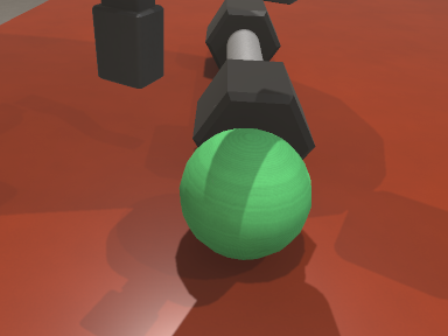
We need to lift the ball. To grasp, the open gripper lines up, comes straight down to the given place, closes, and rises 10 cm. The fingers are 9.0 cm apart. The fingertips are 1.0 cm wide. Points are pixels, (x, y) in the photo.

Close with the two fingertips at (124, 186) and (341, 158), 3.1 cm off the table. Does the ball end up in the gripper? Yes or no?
Yes
